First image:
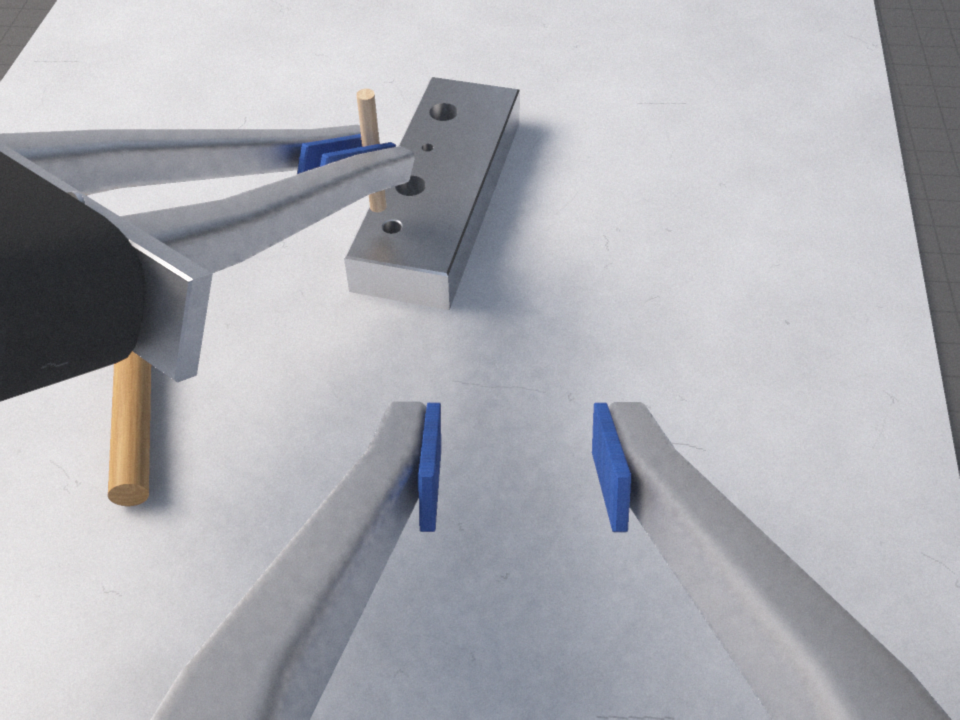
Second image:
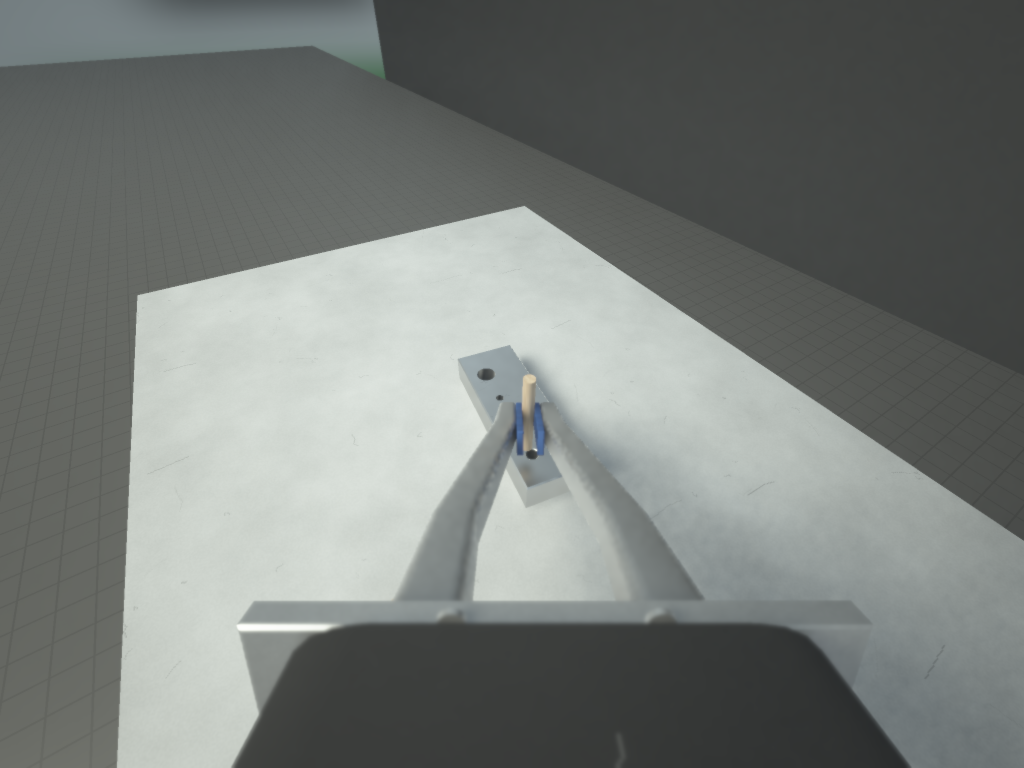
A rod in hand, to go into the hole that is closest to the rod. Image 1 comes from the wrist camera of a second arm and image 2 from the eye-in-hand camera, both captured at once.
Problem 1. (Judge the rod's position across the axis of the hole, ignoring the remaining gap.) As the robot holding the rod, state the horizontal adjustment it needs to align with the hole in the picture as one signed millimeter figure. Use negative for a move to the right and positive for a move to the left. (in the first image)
-3.6 mm
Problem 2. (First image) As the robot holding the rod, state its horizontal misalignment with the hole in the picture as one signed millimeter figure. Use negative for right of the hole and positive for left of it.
+3.6 mm
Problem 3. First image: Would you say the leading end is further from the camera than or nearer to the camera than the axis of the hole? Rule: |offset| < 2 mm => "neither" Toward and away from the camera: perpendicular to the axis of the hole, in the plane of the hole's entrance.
neither
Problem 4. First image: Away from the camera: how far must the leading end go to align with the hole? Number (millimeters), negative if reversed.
-0.6
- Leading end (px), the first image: (378, 206)
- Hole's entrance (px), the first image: (392, 226)
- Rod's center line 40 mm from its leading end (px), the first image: (366, 100)
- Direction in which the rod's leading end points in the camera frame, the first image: [0.01, 0.65, 0.76]
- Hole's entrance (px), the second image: (532, 454)
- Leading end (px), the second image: (526, 446)
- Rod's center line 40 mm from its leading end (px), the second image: (529, 382)
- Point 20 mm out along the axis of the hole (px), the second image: (533, 426)
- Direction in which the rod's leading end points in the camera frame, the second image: [-0.01, 0.72, 0.69]
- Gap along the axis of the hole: 8.3 mm
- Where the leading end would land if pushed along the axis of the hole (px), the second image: (526, 457)
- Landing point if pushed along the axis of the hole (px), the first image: (380, 226)
